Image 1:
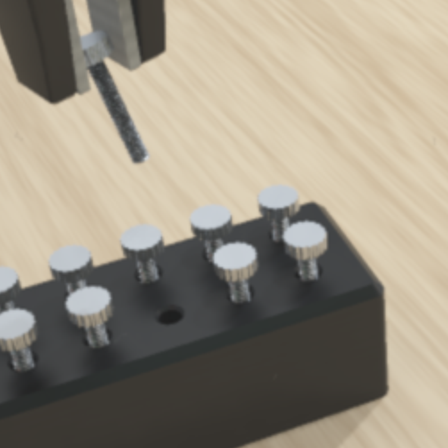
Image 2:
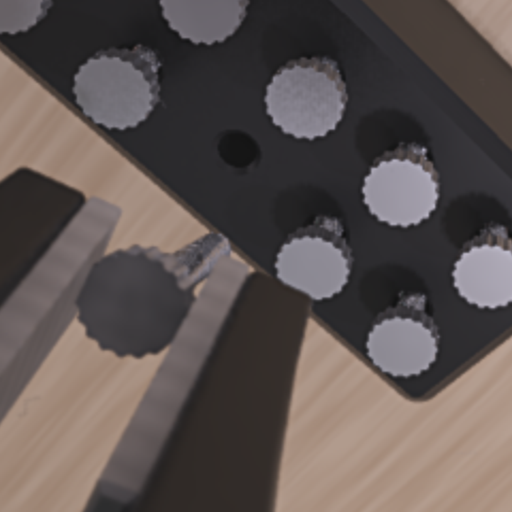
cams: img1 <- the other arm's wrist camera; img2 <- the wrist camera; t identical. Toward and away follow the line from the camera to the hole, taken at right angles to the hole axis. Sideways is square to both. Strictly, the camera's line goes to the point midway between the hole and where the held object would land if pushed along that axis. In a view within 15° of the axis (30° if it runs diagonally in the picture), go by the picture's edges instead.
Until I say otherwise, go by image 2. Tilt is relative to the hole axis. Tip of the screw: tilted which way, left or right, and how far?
8° to the right

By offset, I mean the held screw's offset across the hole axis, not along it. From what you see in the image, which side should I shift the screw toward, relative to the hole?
The left

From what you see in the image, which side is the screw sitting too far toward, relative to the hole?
The right

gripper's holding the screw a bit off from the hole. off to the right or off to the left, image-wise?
to the right

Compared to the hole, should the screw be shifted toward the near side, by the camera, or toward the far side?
Toward the far side, 5 mm.

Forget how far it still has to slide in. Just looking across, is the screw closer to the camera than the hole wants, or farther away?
closer

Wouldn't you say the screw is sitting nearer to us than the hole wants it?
Yes

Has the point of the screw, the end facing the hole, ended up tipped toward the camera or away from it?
Away from it
